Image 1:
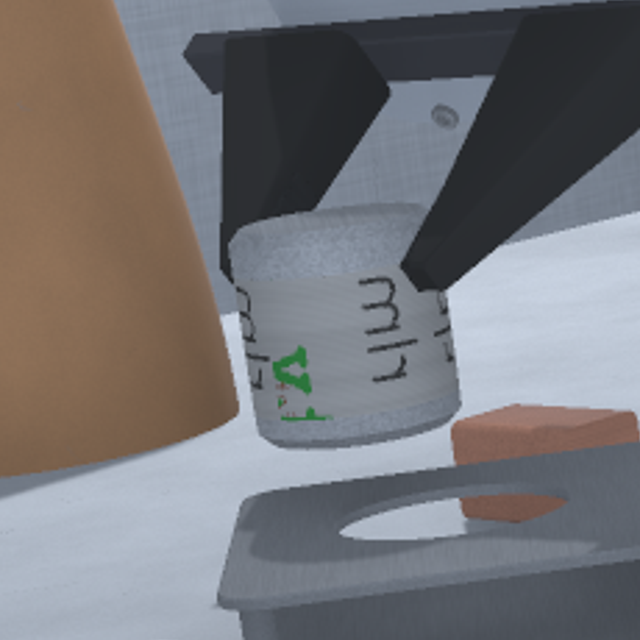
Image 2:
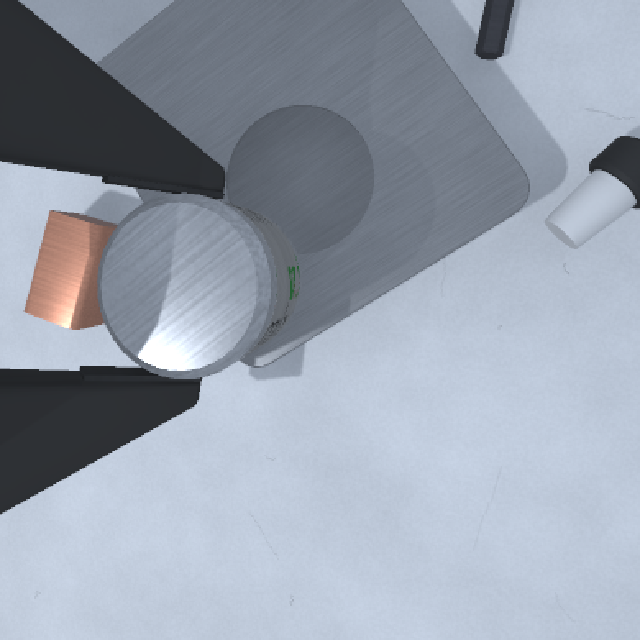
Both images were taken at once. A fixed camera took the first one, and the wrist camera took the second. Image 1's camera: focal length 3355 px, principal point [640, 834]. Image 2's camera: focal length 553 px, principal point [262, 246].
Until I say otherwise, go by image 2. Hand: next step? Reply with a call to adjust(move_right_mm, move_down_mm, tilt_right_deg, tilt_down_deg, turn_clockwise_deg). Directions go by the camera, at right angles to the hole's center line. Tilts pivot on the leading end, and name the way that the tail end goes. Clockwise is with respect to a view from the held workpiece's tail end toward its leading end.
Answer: adjust(13.7, -24.8, 0, 0, 0)
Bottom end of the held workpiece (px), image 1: [361, 429]
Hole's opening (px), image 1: [452, 510]
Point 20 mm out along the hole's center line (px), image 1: [434, 387]
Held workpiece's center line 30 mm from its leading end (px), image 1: [334, 248]
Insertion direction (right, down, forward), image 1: [0.12, 0.95, 0.30]
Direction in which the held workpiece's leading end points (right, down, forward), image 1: [0.12, 0.95, 0.30]
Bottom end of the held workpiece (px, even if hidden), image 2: [233, 278]
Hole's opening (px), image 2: [297, 179]
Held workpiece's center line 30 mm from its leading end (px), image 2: [186, 285]
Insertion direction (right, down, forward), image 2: [0.24, 0.02, 0.97]
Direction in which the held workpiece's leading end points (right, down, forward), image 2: [0.24, 0.02, 0.97]
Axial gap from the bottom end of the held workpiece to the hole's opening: 10.5 mm
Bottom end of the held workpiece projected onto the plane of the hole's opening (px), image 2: [245, 276]
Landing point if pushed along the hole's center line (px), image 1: [370, 491]
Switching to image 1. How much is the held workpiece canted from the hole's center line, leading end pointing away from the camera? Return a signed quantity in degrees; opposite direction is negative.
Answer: 0
